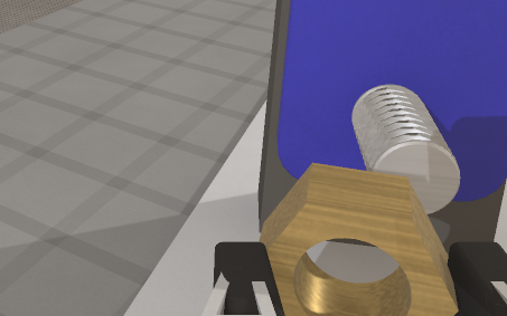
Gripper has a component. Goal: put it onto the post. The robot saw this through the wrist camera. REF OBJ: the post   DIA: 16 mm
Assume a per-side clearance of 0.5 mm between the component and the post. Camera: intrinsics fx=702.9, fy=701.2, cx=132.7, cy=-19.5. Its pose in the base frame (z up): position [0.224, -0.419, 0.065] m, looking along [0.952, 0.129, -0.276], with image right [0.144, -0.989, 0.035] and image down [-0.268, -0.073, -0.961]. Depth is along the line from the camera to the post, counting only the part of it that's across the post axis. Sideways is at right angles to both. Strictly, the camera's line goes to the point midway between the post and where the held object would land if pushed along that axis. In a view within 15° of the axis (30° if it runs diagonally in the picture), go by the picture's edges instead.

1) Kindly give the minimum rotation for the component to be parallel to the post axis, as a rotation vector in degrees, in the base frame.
[0, -2, 9]
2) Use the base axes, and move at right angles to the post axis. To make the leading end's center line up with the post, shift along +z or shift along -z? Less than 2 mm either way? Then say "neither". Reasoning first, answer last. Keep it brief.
Move right ≈ 13.3 mm, along [-0.01, -0.92, 0.39]
Move to the far side ≈ 0.8 mm, along [0.00, -0.39, -0.92]
z: 13.3 × 0.39 + 0.8 × -0.92 = 4.5 mm
So: +z
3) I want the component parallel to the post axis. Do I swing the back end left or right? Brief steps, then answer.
Leading end at (352, 238)
10 mm back along its center line: (351, 274)
If it were straight, that would be at (362, 278)
The difference has a component of 9.0 px left
At about 6.61 px/mm, that's 9.0 / 6.61 = 1.4 mm
Its back end leans asin(1.4 / 10) = 8° that way, so its leading end points right
So: Right
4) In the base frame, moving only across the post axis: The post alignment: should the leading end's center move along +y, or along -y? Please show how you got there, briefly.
Move right ≈ 13.3 mm, along [-0.01, -0.92, 0.39]
Move to the far side ≈ 0.8 mm, along [0.00, -0.39, -0.92]
y: 13.3 × -0.92 + 0.8 × -0.39 = -12.5 mm
So: -y
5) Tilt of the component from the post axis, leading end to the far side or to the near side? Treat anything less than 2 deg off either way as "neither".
Far side
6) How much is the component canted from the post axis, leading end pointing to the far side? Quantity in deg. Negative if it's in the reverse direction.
5
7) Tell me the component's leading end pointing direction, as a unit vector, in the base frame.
[0.99, -0.17, -0.03]
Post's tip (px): (416, 180)
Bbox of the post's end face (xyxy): [374, 144, 458, 215]
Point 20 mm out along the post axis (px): (446, 250)
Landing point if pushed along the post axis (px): (342, 193)
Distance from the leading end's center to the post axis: 13.3 mm
